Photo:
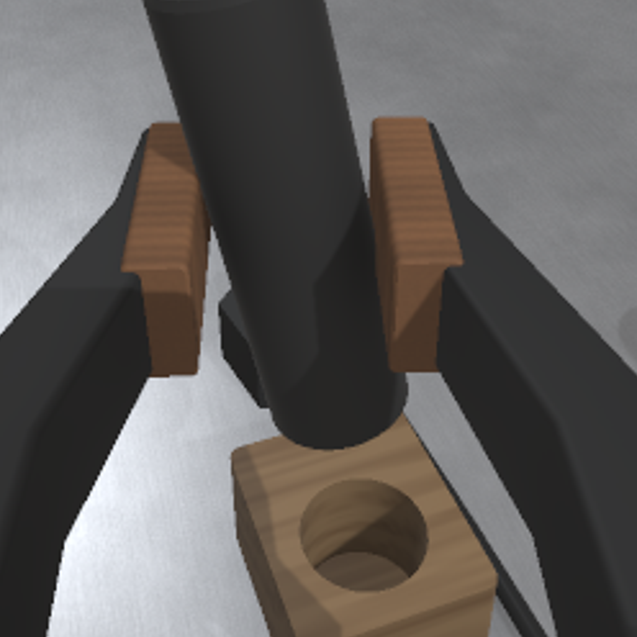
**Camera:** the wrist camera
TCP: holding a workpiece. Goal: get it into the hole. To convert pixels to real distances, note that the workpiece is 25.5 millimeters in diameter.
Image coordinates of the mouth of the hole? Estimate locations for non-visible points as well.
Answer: (363, 532)
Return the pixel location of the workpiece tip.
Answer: (339, 400)
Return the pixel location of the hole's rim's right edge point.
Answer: (428, 536)
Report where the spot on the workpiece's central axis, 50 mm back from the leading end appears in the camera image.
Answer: (279, 170)
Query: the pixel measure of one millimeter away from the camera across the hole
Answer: 4.4
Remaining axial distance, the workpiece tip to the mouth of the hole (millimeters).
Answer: 37.0 mm
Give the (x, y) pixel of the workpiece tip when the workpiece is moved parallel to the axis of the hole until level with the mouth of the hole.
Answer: (338, 528)
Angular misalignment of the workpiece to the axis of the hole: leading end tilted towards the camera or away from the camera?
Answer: towards
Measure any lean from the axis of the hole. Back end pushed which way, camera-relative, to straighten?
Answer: Toward the camera.
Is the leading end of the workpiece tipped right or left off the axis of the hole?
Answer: right
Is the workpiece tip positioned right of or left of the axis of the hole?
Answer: left
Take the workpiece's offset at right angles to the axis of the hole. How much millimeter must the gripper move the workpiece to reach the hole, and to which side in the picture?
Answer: 5.1 mm to the right
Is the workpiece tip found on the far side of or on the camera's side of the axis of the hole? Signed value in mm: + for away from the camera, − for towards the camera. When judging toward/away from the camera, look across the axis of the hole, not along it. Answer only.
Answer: 0.4
